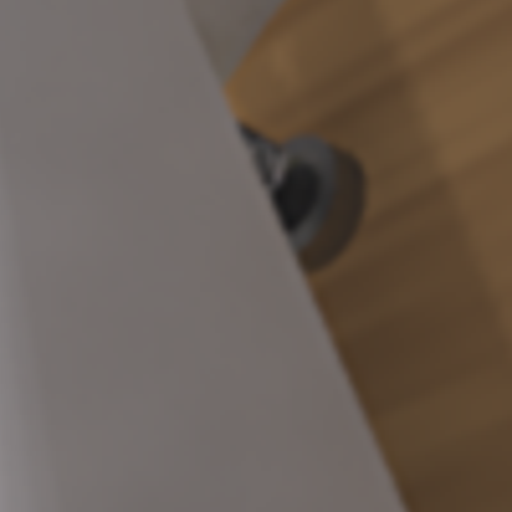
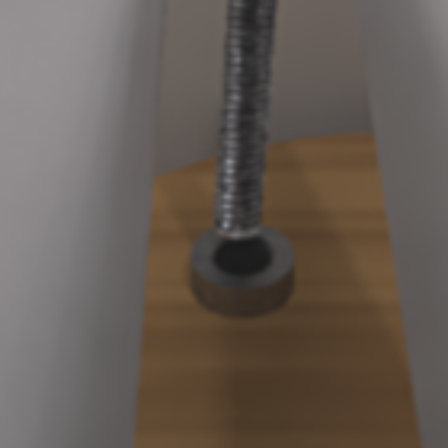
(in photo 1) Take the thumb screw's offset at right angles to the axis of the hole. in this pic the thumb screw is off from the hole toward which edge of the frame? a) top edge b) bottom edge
a
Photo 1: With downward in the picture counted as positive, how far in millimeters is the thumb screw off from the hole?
-0.9 mm
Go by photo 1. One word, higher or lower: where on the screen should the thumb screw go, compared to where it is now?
lower
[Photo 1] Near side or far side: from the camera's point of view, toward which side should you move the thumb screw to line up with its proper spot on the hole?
Near side
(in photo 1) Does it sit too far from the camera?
Yes.
